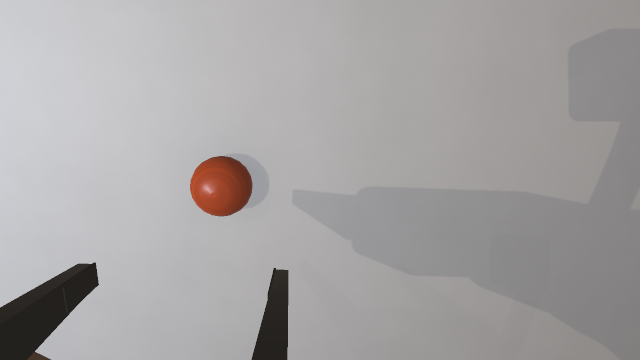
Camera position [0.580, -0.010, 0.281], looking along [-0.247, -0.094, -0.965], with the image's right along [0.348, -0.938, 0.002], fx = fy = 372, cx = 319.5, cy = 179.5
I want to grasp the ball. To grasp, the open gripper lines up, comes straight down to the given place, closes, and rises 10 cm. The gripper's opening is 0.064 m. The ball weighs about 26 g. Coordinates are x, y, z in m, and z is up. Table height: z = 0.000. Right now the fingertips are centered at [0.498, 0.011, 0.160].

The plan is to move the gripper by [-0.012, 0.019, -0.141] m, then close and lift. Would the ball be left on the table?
No.
